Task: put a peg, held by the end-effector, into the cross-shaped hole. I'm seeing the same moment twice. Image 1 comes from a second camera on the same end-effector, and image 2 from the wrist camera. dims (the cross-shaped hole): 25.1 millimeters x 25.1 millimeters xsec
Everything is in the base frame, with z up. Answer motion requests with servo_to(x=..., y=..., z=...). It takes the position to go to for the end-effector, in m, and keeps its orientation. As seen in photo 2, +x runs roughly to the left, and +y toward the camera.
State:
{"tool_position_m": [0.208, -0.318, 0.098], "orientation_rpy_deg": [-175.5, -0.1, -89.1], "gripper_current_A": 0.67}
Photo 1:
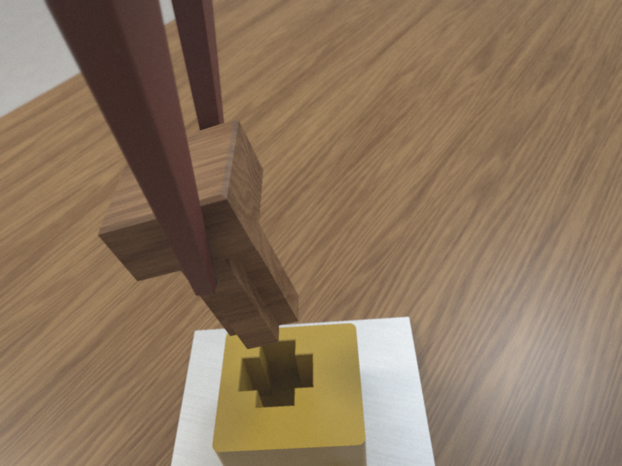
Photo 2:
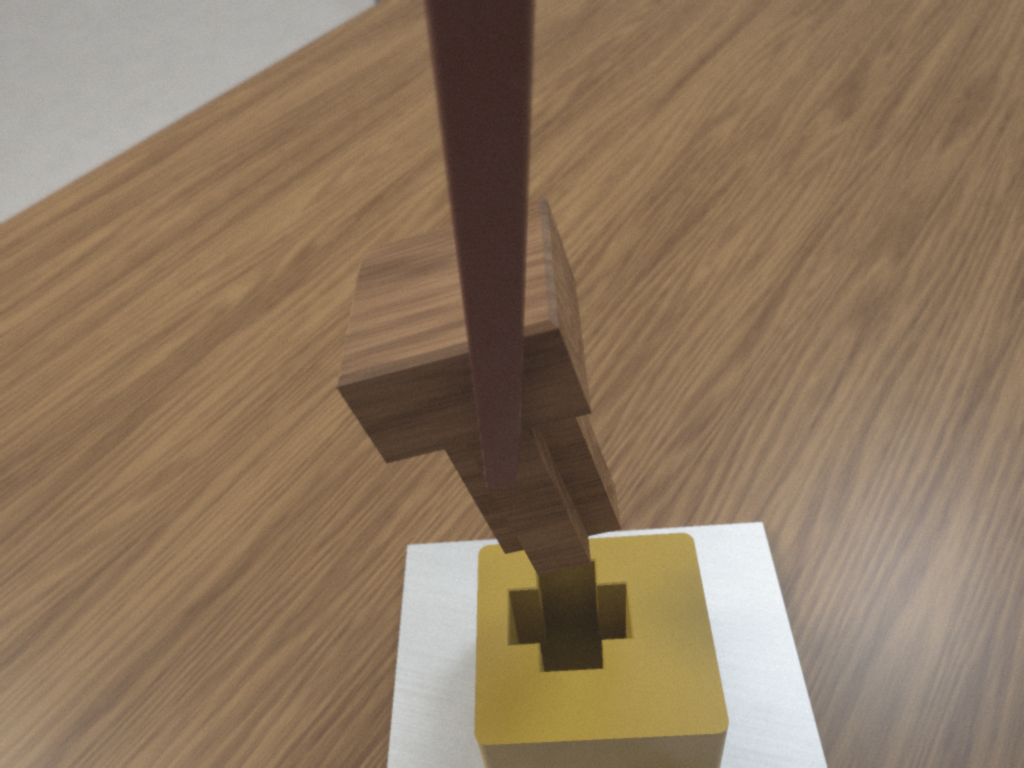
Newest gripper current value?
0.67 A
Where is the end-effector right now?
[0.208, -0.318, 0.098]
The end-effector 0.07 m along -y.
servo_to(x=0.208, y=-0.388, z=0.098)
